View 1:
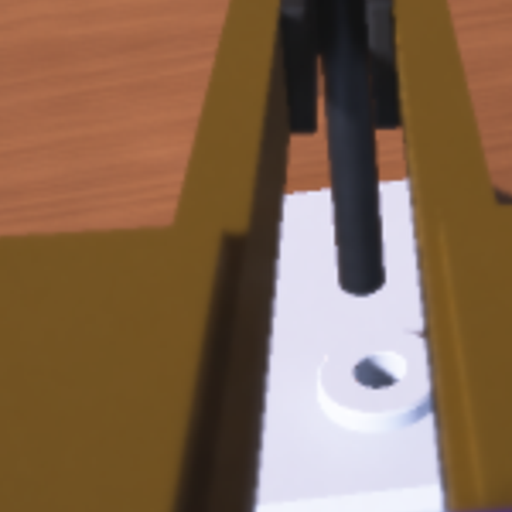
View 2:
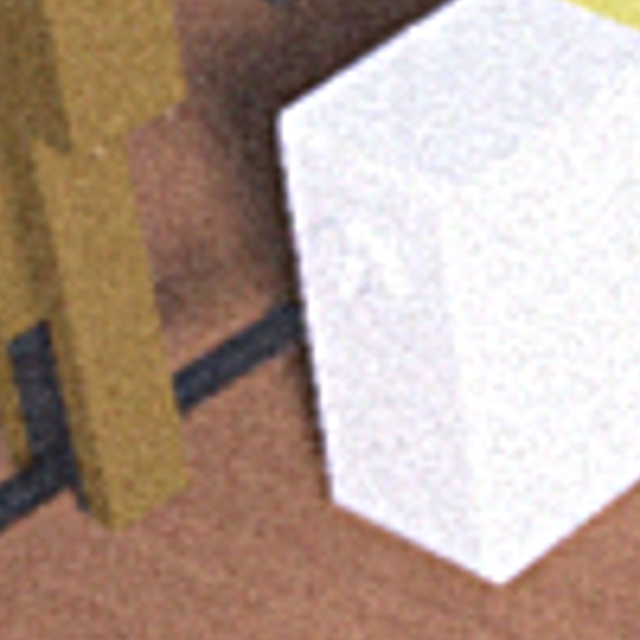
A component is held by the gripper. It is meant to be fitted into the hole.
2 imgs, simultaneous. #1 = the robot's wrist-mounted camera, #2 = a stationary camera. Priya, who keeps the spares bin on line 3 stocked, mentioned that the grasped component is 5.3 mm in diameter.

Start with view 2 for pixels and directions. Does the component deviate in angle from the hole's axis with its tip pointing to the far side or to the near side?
near side
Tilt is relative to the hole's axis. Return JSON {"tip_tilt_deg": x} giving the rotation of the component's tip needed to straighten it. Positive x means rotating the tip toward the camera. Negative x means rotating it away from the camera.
{"tip_tilt_deg": -4}
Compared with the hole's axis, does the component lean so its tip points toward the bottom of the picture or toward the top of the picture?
down
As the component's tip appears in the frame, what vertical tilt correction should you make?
Tip tilted up
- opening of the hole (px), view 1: (379, 369)
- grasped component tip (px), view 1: (362, 287)
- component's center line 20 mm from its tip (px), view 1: (350, 124)
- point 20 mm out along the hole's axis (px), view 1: (356, 217)
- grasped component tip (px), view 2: (298, 317)
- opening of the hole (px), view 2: (352, 274)
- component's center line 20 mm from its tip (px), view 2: (181, 392)
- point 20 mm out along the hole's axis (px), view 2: (245, 348)
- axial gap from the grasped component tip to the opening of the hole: 10.9 mm
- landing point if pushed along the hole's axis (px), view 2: (356, 277)
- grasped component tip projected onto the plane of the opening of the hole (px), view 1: (375, 368)
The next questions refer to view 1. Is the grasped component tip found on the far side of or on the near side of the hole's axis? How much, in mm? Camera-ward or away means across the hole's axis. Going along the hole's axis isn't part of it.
0.4 mm to the far side
